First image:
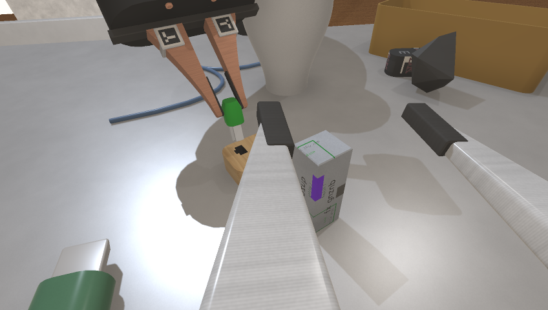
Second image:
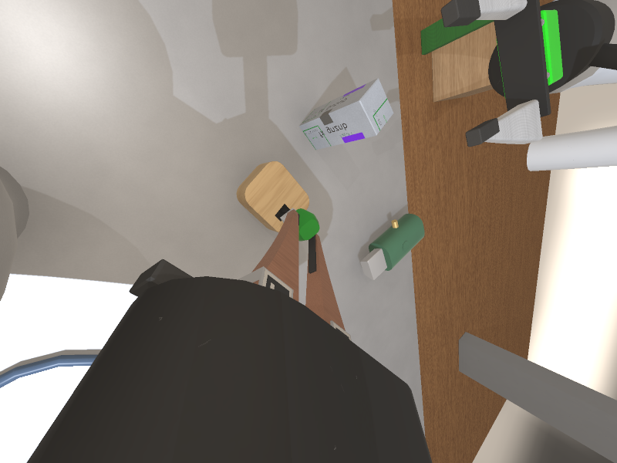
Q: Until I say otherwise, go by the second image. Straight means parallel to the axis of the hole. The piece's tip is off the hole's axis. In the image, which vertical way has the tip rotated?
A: Up
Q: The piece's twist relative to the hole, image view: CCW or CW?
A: CW
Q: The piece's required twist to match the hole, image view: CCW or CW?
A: CCW
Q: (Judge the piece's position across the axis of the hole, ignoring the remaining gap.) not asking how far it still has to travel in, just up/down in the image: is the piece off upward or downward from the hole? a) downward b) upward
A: a
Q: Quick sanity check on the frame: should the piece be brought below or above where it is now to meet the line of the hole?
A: Above
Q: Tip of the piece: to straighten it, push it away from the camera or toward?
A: Toward
